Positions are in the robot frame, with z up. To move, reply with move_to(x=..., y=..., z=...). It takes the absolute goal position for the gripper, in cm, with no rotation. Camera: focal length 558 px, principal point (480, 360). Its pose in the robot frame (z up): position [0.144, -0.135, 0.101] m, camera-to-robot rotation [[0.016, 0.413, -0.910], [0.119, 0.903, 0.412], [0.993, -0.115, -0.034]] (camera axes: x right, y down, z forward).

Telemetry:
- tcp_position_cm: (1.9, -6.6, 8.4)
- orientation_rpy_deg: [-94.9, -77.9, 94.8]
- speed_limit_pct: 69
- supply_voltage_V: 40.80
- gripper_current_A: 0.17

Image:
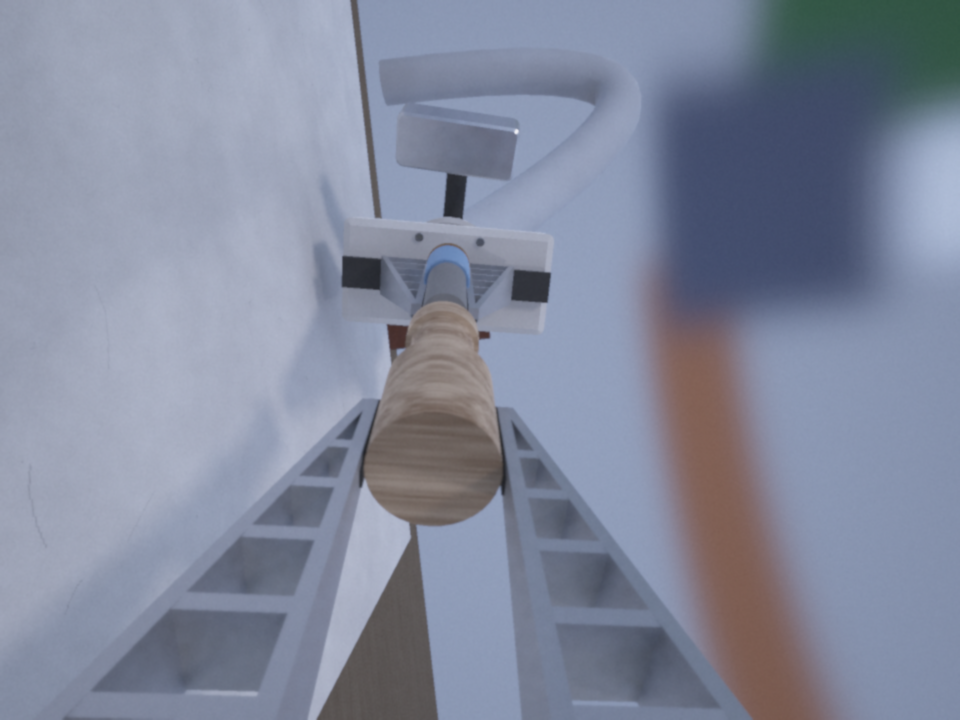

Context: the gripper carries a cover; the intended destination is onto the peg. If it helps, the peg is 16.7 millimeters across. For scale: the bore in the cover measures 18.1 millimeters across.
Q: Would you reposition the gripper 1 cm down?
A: move_to(x=1.9, y=-6.6, z=7.4)

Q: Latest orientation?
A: [-94.9, -77.9, 94.8]
